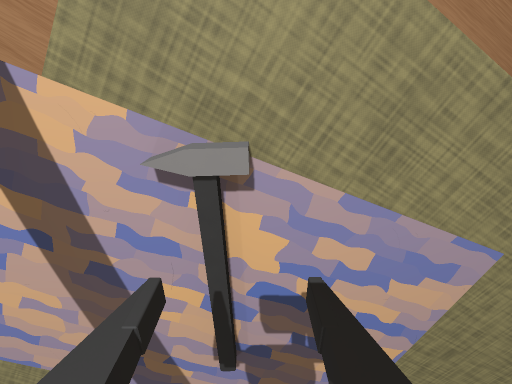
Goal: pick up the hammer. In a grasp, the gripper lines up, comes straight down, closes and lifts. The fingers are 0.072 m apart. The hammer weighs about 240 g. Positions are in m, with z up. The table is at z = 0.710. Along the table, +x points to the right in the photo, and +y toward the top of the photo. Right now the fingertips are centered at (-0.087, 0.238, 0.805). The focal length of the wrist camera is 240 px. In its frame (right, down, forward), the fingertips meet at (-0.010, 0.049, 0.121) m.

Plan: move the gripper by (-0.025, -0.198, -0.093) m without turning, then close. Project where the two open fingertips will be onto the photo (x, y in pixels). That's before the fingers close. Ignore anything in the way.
(196, 354) and (256, 354)

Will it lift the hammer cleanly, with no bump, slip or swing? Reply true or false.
false
